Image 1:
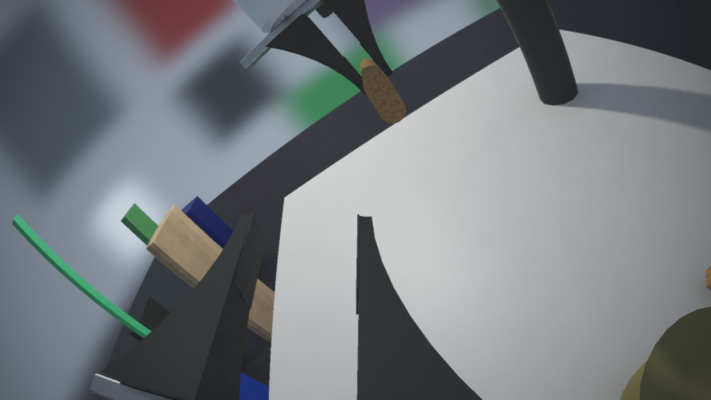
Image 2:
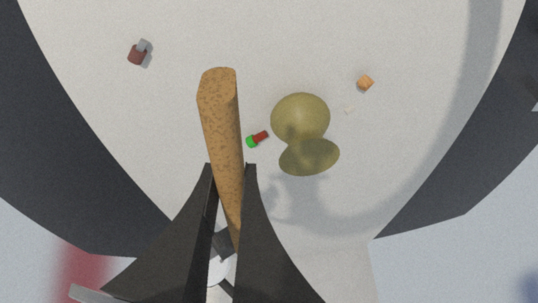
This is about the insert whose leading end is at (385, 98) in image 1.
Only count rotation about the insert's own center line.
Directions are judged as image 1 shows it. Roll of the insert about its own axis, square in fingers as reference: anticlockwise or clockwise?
Clockwise
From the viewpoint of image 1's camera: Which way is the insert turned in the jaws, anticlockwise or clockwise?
Clockwise
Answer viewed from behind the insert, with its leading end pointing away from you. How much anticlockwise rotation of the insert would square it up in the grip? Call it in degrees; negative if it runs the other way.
-6
